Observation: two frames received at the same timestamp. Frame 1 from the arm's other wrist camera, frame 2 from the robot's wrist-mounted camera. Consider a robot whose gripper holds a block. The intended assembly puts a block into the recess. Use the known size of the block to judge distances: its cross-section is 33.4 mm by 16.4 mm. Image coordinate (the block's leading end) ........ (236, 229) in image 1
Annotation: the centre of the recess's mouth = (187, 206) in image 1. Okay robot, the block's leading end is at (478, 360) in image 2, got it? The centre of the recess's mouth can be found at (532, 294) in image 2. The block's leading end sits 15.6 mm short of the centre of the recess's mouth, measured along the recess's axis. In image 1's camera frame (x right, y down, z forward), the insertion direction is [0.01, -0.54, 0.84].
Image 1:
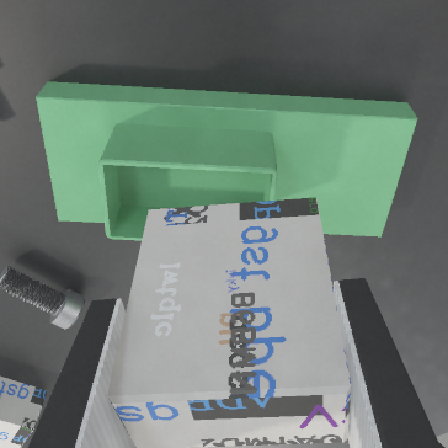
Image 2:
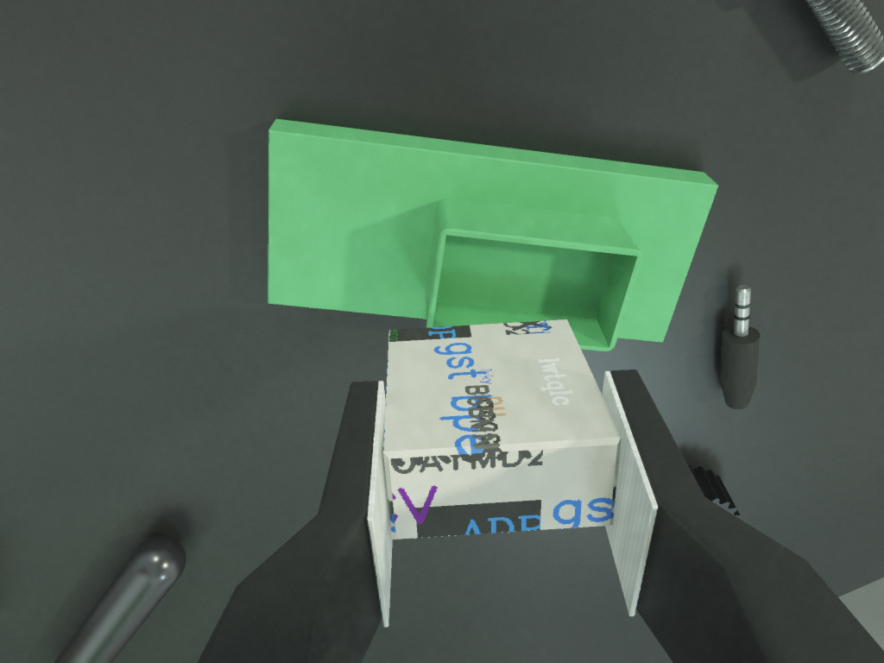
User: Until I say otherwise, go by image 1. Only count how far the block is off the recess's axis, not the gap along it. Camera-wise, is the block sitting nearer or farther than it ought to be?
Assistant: nearer

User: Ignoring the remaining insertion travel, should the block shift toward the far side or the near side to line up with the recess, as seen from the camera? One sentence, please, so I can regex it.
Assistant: It should shift toward the far side.

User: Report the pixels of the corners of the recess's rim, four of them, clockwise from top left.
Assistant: (102, 164), (272, 173), (263, 244), (110, 236)

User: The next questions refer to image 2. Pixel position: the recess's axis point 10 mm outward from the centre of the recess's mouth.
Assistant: (539, 318)

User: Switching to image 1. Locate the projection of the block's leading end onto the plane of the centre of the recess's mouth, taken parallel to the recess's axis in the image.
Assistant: (236, 184)

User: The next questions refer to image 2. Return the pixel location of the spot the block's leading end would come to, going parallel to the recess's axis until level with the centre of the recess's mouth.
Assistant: (472, 319)

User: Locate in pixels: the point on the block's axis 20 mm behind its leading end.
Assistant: (489, 420)

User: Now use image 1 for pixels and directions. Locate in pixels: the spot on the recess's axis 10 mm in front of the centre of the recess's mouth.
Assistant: (183, 234)

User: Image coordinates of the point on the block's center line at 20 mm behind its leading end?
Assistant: (234, 313)

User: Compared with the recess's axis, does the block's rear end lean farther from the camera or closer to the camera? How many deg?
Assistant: 4° farther

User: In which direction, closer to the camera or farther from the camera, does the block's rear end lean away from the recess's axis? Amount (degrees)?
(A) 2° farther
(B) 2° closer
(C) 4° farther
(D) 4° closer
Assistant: C

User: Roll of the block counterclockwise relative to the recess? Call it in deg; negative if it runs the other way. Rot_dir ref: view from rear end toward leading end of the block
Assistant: 10

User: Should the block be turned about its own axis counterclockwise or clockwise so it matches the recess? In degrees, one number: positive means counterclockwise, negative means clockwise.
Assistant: -10

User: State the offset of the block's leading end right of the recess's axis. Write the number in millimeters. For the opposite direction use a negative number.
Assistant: 11

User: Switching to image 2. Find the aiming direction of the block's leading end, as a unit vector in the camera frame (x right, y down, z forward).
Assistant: [-0.05, -0.46, 0.89]

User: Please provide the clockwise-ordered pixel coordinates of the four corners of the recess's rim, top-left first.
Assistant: (446, 234), (637, 256), (609, 347), (432, 330)

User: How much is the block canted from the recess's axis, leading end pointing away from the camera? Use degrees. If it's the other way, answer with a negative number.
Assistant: 4

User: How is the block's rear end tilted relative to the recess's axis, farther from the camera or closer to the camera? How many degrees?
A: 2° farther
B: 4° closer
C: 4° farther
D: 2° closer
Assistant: B

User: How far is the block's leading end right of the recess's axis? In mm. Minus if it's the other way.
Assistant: -13

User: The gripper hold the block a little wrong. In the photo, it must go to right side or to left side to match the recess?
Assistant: Right side
